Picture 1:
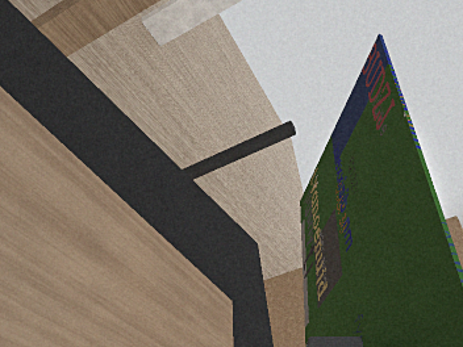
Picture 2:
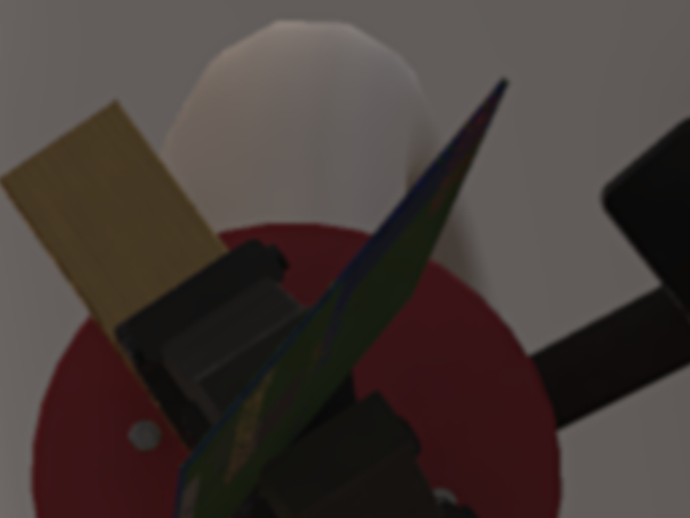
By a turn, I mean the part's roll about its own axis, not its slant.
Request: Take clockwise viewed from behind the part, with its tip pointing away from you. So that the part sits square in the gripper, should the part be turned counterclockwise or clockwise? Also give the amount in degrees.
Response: Counterclockwise, 17°
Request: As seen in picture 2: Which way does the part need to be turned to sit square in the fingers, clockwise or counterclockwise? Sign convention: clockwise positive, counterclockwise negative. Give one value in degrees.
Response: 17
